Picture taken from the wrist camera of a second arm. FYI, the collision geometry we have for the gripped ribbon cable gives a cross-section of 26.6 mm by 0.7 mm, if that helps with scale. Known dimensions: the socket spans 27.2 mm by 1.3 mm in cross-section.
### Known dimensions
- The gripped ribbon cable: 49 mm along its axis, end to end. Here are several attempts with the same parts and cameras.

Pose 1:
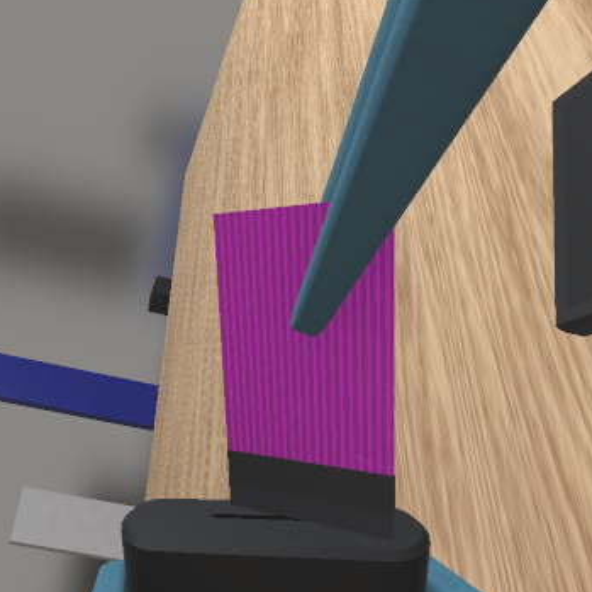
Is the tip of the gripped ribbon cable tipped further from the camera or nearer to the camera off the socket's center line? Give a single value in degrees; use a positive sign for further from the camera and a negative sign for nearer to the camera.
-7
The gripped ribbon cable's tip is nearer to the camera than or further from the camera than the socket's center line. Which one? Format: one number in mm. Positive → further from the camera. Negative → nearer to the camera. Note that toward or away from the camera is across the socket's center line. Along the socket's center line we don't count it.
-6
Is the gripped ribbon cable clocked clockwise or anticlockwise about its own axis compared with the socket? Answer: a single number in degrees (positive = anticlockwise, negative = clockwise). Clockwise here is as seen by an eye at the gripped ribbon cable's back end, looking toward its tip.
-25

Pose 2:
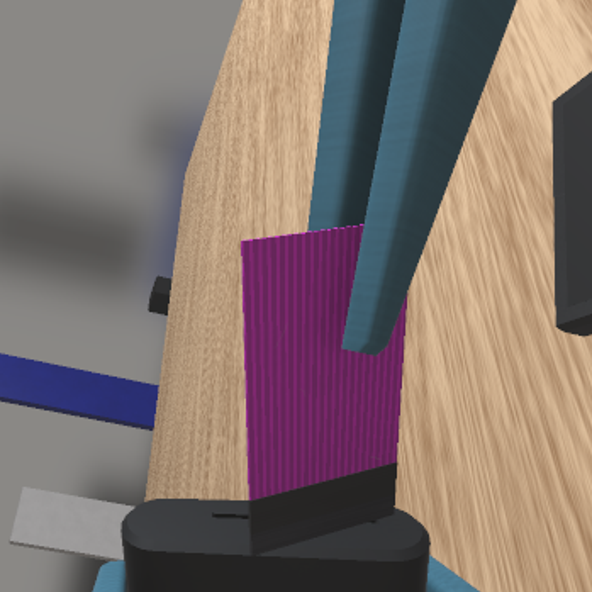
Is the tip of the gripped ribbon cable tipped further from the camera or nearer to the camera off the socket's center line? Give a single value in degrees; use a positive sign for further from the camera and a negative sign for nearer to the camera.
0
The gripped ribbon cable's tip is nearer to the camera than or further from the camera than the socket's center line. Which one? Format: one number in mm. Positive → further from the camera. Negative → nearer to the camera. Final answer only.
-4
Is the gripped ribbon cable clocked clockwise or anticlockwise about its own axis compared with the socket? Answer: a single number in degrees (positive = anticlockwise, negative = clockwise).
27

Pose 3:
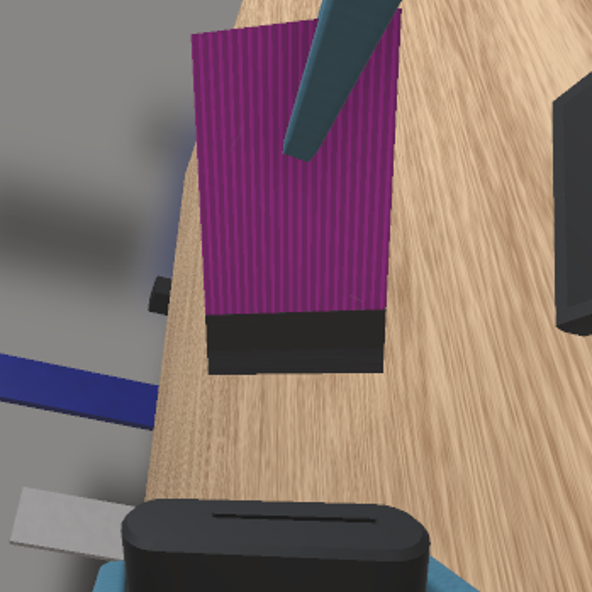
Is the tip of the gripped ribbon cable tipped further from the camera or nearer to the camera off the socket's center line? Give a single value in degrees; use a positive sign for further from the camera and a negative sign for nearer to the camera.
0
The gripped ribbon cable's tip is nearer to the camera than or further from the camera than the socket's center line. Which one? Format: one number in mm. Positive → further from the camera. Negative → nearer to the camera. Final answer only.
0
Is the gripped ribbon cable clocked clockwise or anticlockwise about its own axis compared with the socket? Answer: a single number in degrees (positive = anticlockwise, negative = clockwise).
0

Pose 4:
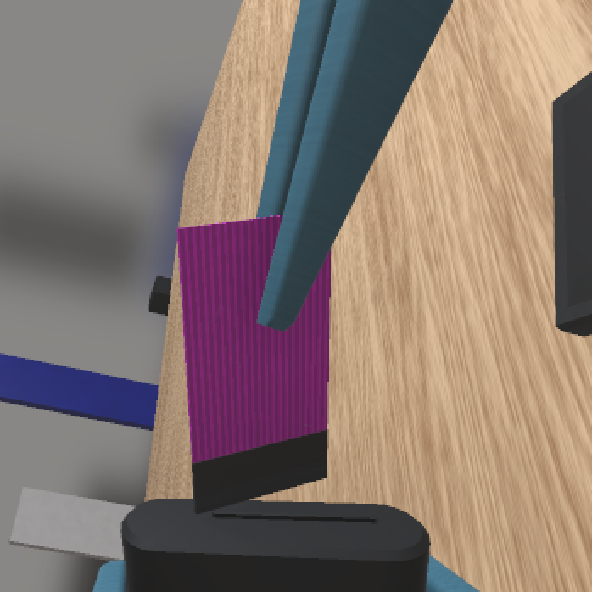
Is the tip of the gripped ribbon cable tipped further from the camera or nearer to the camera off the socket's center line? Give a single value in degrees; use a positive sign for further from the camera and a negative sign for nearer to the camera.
0
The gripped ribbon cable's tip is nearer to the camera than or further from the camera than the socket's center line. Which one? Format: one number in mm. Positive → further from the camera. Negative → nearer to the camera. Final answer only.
5
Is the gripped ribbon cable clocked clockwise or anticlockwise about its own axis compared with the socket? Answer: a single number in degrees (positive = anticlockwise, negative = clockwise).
29

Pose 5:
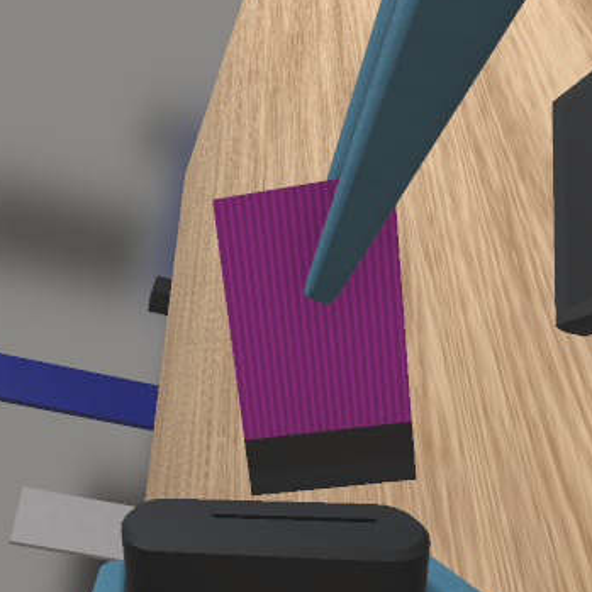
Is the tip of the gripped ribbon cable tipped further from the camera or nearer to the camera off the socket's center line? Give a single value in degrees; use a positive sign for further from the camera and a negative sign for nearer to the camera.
-6
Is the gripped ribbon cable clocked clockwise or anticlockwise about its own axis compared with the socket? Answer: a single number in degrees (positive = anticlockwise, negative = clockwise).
5

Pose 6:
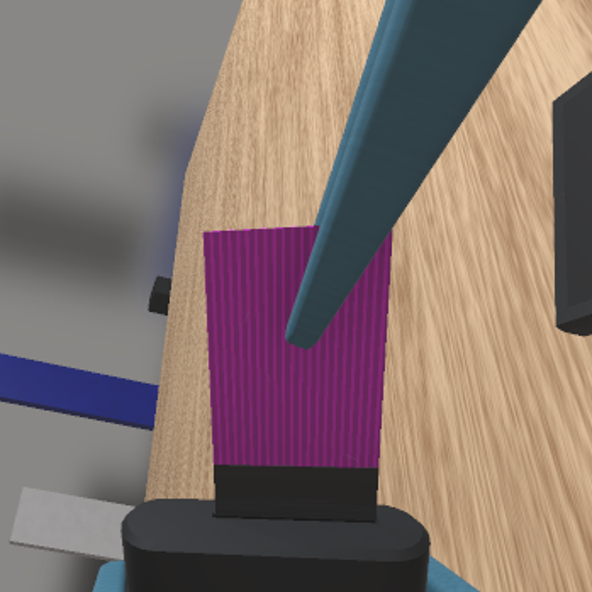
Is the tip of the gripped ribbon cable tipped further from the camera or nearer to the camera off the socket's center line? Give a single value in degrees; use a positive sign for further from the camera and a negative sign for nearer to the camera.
0
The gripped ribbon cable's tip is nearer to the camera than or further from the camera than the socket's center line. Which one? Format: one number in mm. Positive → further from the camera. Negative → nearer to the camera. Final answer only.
0
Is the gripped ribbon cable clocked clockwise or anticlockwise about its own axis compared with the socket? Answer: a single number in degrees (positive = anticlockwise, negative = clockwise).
0

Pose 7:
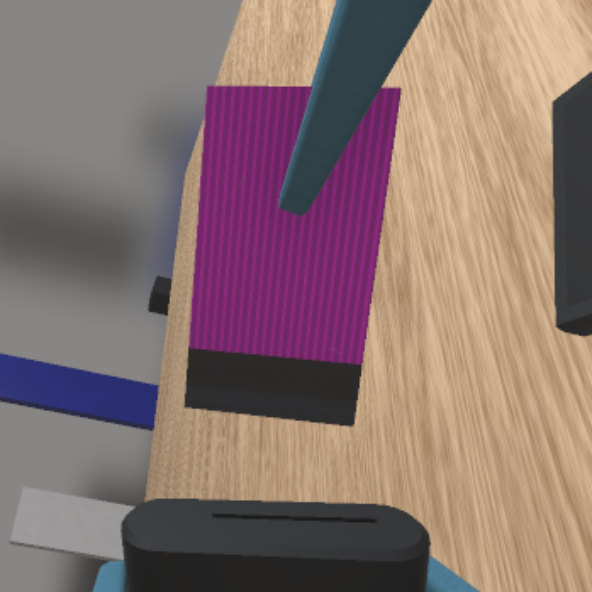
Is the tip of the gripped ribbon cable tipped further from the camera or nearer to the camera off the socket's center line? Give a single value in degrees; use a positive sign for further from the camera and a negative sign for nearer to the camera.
-7
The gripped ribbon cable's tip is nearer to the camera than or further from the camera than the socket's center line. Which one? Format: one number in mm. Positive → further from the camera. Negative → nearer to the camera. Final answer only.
-1
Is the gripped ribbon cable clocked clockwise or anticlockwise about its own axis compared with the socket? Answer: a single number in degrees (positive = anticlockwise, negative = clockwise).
-2

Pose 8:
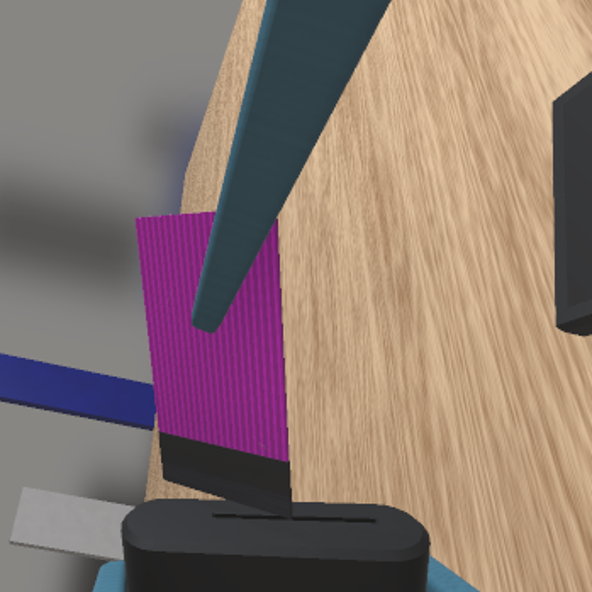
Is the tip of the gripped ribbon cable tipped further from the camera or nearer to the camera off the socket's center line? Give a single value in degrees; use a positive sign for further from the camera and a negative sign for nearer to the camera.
-3
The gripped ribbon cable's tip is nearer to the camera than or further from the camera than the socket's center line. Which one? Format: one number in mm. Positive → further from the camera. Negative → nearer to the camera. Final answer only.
1
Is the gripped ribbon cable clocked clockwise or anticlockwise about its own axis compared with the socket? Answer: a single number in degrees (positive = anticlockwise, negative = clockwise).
-31
